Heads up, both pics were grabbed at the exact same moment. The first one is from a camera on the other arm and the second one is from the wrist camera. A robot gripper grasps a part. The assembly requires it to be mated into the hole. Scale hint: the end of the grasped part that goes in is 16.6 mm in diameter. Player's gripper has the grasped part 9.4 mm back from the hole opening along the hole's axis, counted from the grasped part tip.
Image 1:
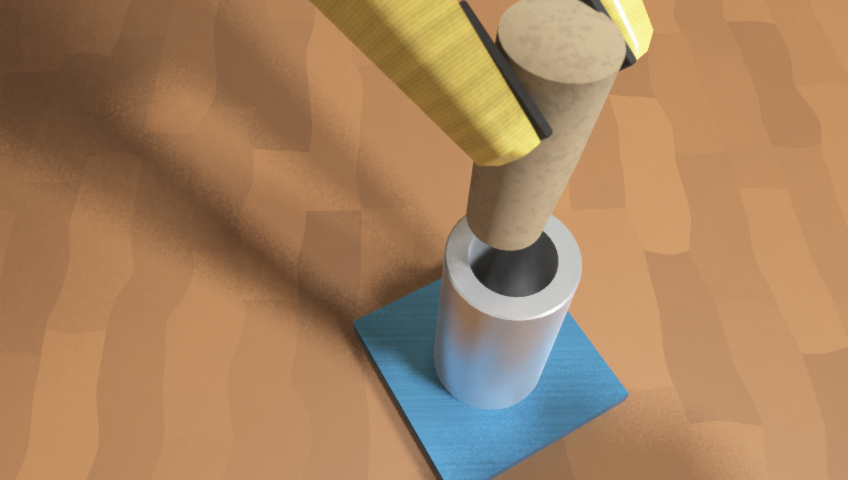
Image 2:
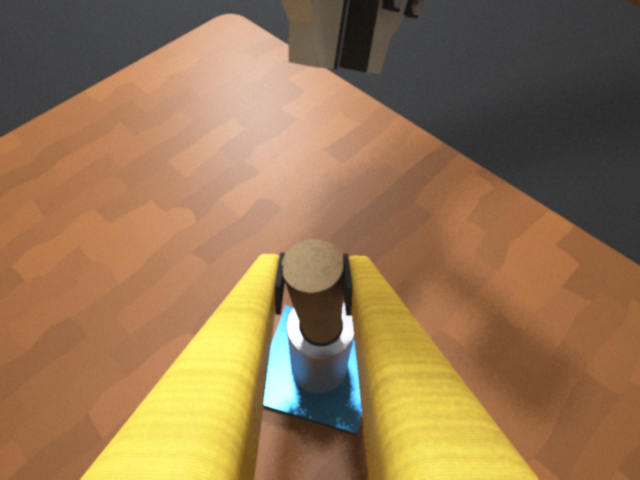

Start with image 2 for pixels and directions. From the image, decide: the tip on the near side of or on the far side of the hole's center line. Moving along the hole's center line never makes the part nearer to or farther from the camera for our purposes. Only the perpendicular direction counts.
near side

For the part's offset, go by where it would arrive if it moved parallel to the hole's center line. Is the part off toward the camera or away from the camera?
toward the camera

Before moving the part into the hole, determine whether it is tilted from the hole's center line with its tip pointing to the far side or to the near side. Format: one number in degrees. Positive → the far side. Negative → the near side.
-1

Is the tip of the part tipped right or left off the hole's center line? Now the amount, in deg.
5 deg right

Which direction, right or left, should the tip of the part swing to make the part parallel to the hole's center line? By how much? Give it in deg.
5 deg left
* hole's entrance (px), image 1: x=513, y=257
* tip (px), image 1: x=504, y=217
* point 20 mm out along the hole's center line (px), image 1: x=528, y=195
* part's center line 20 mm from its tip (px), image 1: x=528, y=143
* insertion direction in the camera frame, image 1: [-0.03, 0.53, 0.85]
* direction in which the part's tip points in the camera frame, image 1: [-0.10, 0.57, 0.82]
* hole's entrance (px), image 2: x=321, y=324
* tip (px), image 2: x=321, y=324
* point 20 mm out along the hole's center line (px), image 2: x=322, y=302
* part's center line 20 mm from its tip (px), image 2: x=317, y=298
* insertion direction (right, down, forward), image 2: [-0.01, 0.53, 0.85]
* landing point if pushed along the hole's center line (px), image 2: x=320, y=334
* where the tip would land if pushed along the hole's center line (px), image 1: x=499, y=245

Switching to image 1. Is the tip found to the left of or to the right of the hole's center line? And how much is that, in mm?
3.1 mm left
